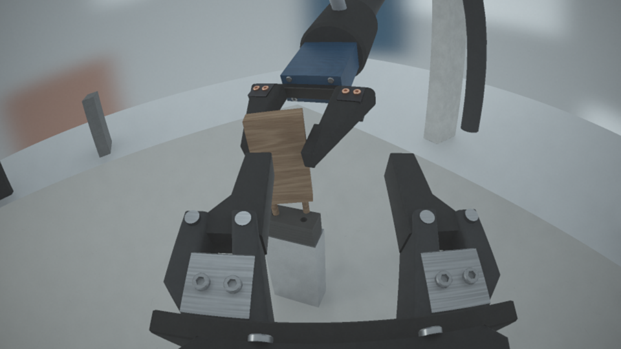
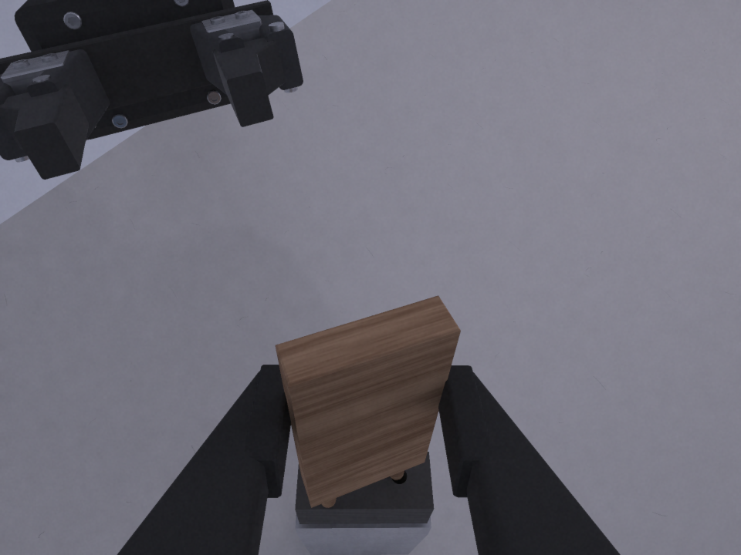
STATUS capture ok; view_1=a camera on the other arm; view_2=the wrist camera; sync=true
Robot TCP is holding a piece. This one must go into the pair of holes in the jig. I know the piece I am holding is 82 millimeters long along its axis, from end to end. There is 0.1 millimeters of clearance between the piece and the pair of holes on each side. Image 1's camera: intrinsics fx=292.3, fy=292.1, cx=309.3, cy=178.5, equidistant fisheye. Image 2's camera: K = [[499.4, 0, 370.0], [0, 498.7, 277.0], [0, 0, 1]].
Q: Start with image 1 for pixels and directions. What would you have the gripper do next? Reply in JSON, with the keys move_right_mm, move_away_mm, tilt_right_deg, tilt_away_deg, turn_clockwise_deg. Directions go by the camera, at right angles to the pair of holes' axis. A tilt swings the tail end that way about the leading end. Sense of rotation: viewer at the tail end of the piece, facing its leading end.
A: {"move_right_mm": -2.0, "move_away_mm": -2.8, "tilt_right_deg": 1, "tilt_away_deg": 2, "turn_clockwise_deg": 21}

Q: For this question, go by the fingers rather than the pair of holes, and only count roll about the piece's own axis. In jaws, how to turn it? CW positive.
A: +21°
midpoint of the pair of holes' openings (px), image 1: [289, 216]
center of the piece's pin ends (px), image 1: [291, 212]
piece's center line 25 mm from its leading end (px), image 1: [286, 187]
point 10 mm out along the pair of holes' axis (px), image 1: [287, 206]
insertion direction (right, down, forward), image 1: [0.08, 0.80, 0.59]
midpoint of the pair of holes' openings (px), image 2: [363, 476]
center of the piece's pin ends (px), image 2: [362, 486]
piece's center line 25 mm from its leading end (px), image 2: [364, 454]
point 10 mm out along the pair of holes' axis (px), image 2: [364, 465]
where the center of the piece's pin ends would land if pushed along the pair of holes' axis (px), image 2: [362, 487]
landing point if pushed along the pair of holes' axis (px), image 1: [291, 213]
